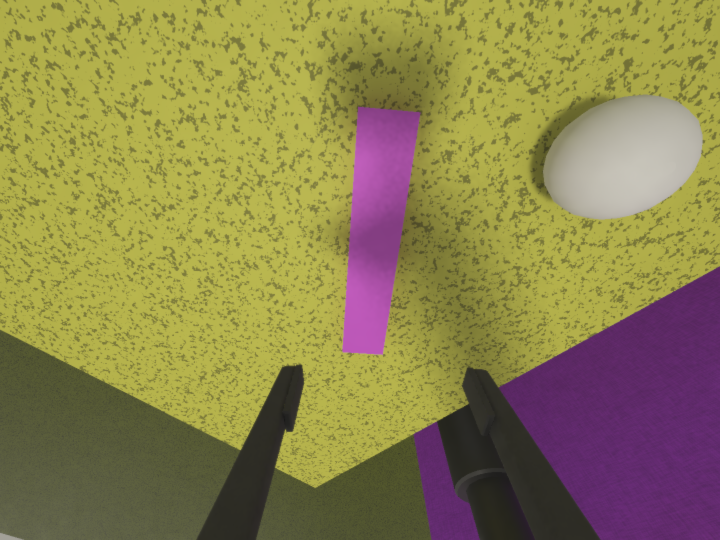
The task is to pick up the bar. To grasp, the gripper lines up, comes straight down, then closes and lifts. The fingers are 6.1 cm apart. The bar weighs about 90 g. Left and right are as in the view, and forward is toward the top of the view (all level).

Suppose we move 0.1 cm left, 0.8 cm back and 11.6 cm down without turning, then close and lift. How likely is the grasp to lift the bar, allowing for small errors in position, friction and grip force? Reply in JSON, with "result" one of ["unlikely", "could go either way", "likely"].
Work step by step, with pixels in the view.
Open fingertips: (332, 261) and (411, 262)
Their height above the table: 1.6 cm
Way in: clear.
Between the pads: nothing. They close 0.3 cm short of it.
Answer: {"result": "unlikely"}

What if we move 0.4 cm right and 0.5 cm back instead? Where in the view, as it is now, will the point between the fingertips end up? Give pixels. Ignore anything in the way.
(394, 384)

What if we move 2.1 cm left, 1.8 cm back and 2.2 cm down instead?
(335, 364)

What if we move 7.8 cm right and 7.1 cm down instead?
(502, 282)

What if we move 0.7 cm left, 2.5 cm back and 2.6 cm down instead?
(363, 368)

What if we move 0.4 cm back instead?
(383, 380)

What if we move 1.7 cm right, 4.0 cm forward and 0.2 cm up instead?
(444, 287)

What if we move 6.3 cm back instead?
(378, 467)

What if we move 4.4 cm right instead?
(499, 375)
